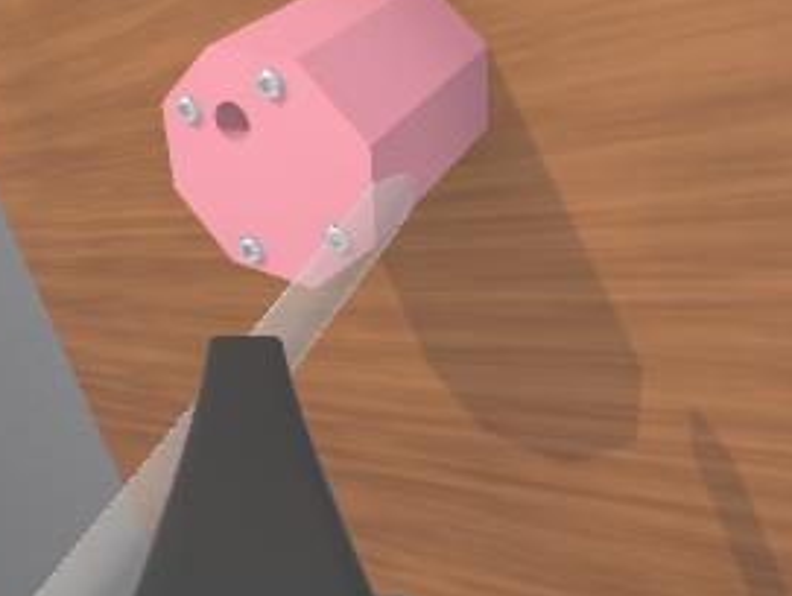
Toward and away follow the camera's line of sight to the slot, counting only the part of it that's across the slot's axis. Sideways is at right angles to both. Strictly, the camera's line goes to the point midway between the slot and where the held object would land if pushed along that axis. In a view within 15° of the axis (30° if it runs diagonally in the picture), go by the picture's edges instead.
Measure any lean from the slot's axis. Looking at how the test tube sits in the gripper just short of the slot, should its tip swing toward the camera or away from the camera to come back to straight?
Its tip should swing 8° away from the camera.
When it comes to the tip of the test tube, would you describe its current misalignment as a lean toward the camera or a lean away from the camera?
Toward
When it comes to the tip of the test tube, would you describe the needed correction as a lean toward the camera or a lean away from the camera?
Away
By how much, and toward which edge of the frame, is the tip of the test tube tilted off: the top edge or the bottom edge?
7° toward the top edge
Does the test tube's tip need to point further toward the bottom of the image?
Yes
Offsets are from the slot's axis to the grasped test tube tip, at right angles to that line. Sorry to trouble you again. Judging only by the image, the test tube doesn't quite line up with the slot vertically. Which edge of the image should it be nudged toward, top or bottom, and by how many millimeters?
Top, 31 mm
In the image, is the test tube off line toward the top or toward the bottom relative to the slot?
Toward the bottom
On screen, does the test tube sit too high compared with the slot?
No
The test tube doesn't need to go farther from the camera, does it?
Yes, it does.
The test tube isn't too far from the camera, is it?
No, it isn't.
